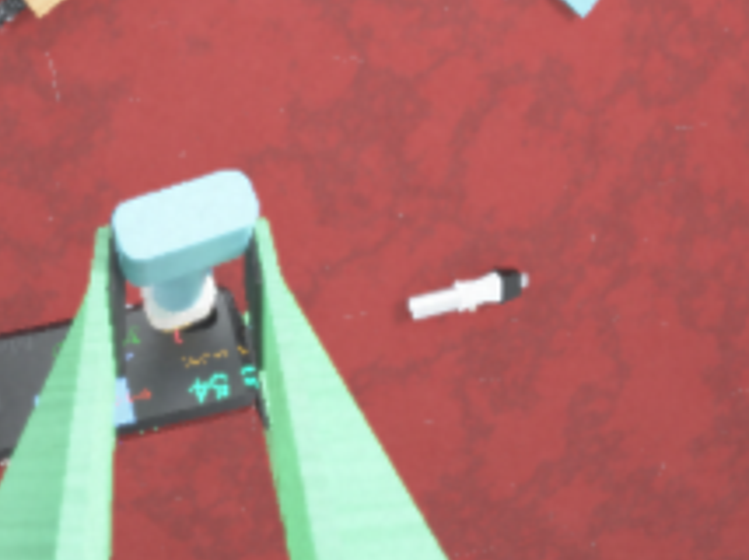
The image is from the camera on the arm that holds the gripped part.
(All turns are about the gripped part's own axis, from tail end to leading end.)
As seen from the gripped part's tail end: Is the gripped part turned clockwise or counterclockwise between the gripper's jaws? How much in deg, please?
Counterclockwise, 16.4°
